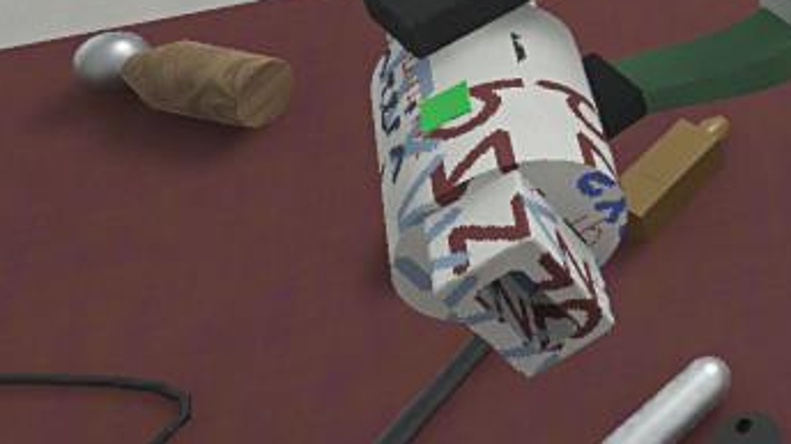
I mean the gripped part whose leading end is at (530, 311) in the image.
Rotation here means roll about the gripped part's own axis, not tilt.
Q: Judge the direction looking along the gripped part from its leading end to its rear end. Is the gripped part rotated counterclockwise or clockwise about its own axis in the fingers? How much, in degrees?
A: Counterclockwise, 14°
